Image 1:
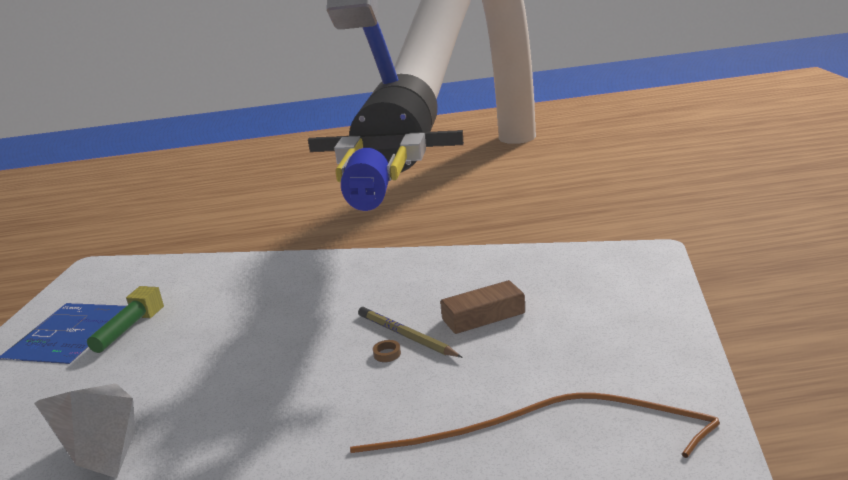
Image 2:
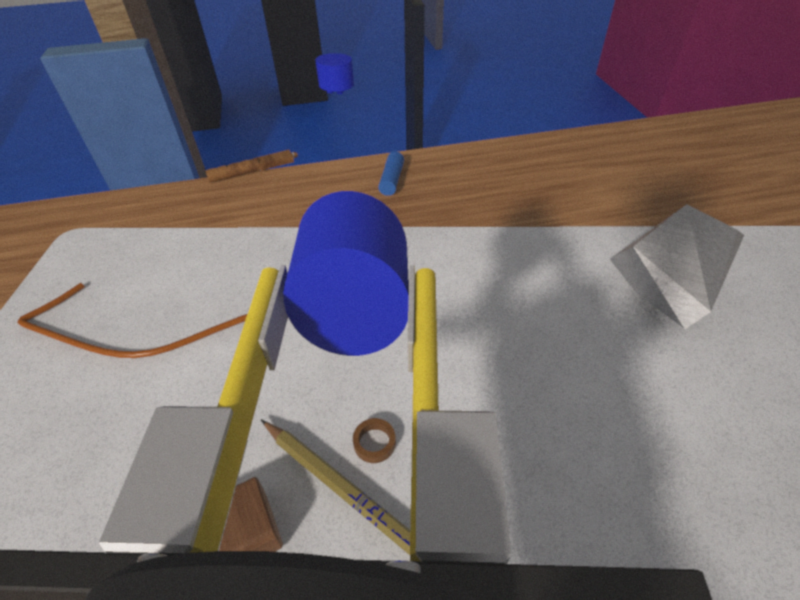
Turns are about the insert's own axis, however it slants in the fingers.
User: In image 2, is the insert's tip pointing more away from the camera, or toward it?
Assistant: Away
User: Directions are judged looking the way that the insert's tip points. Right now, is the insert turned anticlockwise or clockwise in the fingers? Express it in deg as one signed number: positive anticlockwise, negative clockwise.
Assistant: 4.4
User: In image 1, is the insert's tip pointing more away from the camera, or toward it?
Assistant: Toward
